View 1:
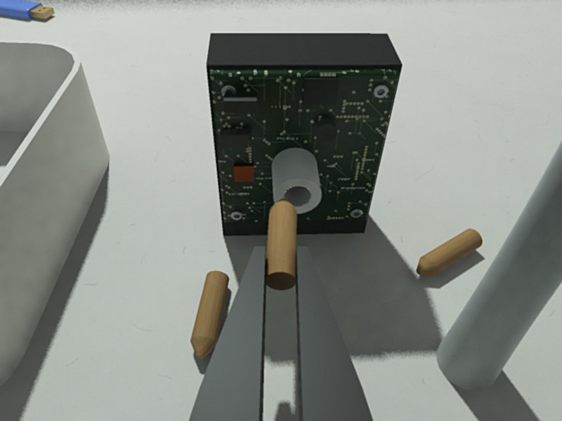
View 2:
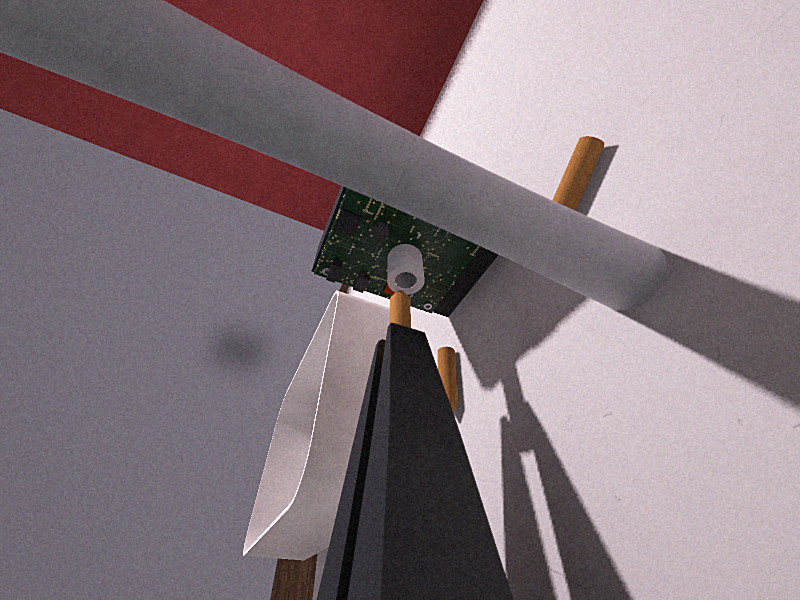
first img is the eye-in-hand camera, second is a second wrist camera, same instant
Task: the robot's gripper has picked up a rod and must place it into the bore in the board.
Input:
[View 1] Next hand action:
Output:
Swing the rod's tail end 4 degrees to the right, pivoting on its tip. Move the rod 4.9 mm to the right and 1.0 mm away from the viewer. Then push it straight in.

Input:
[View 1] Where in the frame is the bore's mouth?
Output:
(297, 196)

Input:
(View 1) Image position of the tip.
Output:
(283, 200)

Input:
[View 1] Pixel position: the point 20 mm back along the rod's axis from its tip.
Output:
(281, 245)

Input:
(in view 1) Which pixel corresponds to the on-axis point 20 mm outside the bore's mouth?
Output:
(302, 240)

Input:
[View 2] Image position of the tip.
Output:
(400, 291)

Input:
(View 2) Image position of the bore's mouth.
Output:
(405, 280)

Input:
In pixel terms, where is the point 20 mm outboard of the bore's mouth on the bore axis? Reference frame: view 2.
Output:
(407, 312)

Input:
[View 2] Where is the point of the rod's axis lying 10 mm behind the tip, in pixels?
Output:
(400, 308)

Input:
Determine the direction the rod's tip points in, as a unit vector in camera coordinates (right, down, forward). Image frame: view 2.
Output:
[0.01, -0.73, 0.69]

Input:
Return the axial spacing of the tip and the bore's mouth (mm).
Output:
2.3

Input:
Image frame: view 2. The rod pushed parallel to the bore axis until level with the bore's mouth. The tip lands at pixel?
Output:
(400, 288)

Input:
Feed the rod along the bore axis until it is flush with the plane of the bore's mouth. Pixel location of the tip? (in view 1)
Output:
(283, 196)
